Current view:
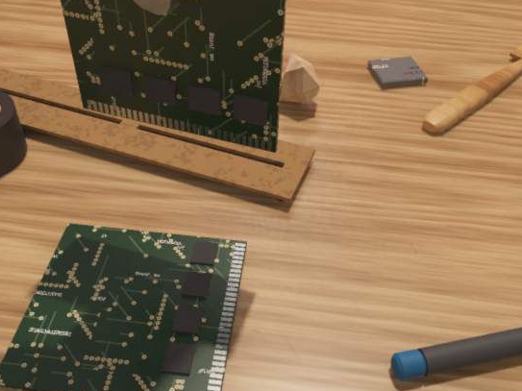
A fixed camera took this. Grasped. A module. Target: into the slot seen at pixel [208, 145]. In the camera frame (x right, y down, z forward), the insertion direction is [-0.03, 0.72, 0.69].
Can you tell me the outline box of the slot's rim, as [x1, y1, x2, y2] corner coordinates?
[136, 124, 285, 167]

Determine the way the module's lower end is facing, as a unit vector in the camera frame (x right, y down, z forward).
[-0.03, 0.73, 0.69]

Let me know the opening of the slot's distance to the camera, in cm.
25.0 cm

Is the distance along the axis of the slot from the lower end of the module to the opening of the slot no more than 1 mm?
no

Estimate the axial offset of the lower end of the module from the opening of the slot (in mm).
43.0 mm

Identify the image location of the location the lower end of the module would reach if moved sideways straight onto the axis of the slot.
(204, 53)

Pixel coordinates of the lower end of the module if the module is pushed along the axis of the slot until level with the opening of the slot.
(185, 224)

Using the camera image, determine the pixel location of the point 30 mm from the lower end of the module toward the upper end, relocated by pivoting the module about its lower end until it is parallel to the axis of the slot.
(169, 41)

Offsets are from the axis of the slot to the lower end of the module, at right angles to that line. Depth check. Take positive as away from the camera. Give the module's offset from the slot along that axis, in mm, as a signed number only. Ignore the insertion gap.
-44.4

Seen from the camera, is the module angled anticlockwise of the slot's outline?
Yes

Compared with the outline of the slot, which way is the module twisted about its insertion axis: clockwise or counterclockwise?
It's twisted counterclockwise.
